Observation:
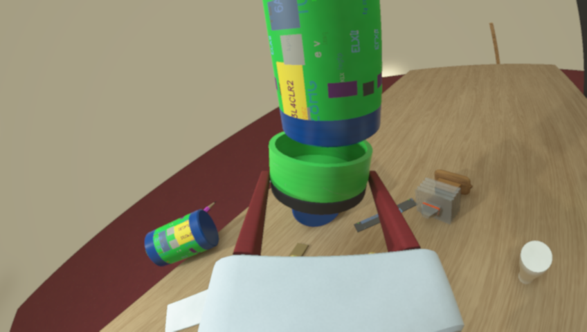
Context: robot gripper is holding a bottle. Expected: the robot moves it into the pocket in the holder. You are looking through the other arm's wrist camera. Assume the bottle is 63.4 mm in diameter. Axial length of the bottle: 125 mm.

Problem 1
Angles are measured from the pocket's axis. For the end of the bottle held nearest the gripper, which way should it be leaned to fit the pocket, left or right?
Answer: right
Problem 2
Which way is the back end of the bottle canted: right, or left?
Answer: It's canted left.
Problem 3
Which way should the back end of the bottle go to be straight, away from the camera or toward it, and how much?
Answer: Away from the camera, 9 degrees.
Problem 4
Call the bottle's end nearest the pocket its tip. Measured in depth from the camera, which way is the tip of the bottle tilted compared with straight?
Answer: Away from the camera
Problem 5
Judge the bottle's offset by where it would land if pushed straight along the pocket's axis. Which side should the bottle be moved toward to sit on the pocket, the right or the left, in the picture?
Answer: left
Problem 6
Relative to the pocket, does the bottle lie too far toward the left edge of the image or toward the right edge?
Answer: It lies too far toward the right edge.
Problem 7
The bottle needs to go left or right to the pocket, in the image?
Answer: Left
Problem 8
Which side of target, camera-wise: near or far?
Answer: Near.
